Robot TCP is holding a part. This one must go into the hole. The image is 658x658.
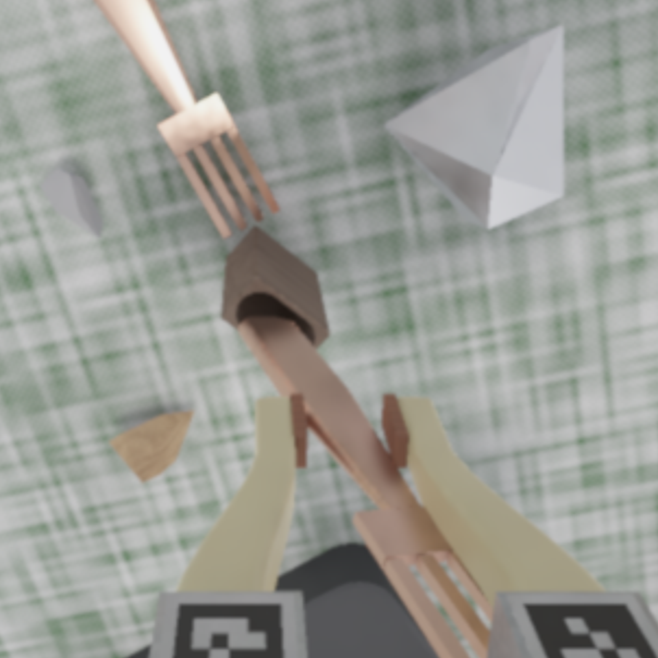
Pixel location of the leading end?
(262, 322)

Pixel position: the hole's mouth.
(275, 325)

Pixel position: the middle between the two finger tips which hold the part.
(341, 408)

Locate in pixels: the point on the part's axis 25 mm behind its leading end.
(299, 371)

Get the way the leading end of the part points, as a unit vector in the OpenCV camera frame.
[-0.31, -0.33, 0.89]

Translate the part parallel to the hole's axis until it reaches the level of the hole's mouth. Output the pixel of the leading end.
(261, 319)

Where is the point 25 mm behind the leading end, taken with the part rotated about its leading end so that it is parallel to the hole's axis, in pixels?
(263, 373)

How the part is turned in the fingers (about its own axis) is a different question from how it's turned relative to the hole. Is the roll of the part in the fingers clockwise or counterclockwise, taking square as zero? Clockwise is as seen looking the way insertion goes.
clockwise

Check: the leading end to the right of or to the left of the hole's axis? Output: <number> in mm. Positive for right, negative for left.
-3.4

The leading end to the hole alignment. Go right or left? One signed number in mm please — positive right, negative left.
3.4

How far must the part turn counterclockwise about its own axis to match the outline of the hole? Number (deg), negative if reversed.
-30

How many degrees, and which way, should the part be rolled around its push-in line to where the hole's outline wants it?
30° clockwise.

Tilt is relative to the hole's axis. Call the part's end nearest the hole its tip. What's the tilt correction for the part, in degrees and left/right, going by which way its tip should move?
18° right

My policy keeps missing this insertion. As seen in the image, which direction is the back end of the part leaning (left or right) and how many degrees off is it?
Right, 18 degrees

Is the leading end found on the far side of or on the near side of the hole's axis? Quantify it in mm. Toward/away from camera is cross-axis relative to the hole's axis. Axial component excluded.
2.0 mm to the near side

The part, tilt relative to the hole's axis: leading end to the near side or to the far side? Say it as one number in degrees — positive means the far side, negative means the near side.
-1
